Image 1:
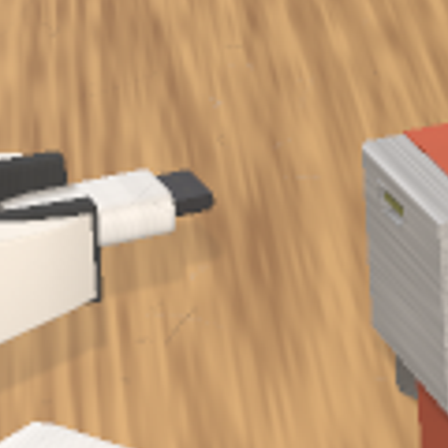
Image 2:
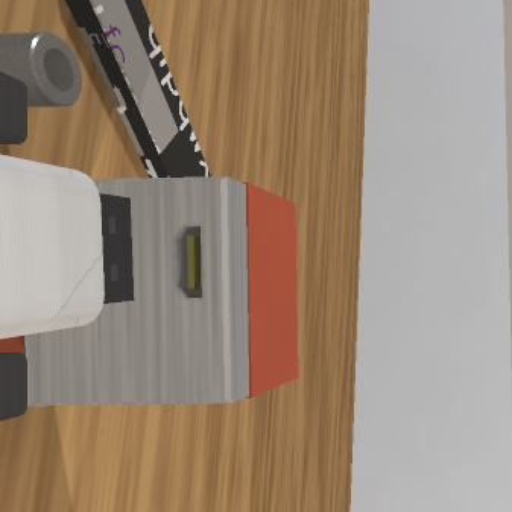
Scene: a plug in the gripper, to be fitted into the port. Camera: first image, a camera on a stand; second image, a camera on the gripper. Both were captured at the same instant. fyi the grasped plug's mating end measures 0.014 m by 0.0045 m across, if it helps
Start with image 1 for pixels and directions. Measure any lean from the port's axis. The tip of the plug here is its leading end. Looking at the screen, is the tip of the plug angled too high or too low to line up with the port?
Too high

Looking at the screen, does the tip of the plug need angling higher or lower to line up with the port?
Lower

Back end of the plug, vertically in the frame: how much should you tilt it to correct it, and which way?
2°, up

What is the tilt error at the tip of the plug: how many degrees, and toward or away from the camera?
3° away from the camera

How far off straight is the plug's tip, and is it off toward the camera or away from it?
3°, away from the camera

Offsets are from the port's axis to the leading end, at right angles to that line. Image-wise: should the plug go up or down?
Down

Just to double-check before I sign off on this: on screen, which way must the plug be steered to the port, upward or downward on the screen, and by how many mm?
Downward, 10 mm

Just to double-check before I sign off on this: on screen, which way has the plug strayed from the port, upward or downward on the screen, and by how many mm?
Upward, 10 mm

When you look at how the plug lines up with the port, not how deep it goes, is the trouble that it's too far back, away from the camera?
No

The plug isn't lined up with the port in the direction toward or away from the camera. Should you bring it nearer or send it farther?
Farther
